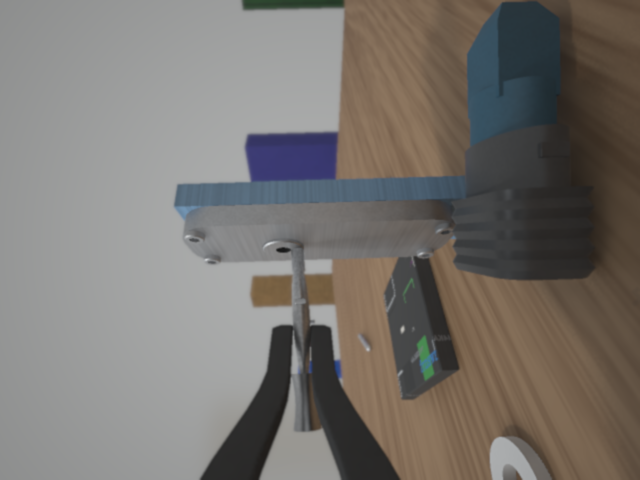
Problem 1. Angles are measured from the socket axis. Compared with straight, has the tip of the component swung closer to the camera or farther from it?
closer
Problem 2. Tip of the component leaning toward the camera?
Yes
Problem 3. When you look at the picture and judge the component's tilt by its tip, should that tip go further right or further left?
The tip should go further right.
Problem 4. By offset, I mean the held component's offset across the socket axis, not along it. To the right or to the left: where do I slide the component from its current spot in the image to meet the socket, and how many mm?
To the left, 4.9 mm
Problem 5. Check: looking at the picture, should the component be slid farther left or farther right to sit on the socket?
Farther left
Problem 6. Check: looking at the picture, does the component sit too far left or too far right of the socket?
Too far right
